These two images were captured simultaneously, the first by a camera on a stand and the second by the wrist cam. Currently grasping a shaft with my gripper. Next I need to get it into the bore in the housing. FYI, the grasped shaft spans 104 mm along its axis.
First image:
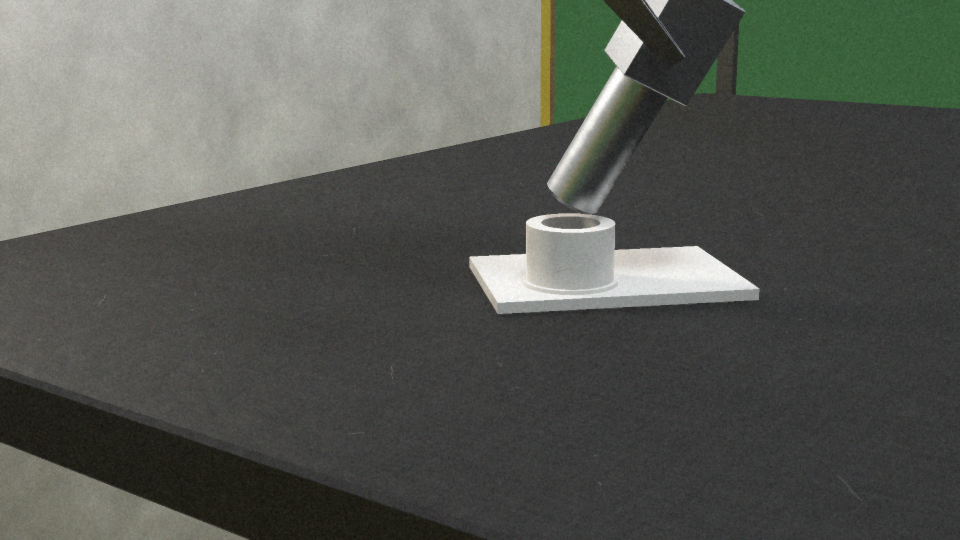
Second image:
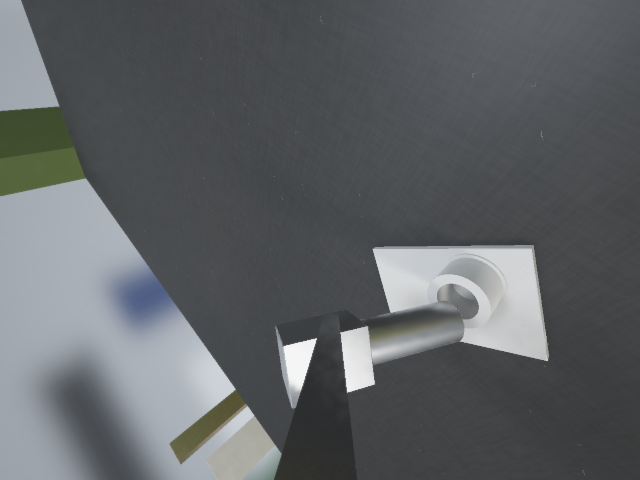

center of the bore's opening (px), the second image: (456, 301)
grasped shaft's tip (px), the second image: (451, 320)
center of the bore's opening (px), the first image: (570, 222)
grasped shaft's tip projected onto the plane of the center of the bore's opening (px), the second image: (456, 313)
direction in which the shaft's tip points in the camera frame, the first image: [-0.47, 0.81, 0.36]
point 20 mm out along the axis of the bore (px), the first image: (571, 175)
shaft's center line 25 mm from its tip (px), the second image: (415, 329)
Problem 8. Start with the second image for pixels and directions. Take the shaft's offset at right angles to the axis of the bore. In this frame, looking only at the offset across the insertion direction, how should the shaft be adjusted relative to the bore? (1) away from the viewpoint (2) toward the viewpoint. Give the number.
2
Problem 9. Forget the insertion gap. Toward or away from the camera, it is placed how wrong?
Too far away from the camera
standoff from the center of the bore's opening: 8 mm
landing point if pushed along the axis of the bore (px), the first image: (569, 218)
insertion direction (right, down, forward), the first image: [0.01, 0.97, 0.25]
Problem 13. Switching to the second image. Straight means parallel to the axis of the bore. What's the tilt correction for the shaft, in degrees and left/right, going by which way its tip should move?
29° left
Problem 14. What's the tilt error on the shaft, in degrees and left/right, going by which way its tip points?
29° right
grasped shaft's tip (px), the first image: (570, 200)
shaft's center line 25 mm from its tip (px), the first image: (600, 151)
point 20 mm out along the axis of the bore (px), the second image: (443, 319)
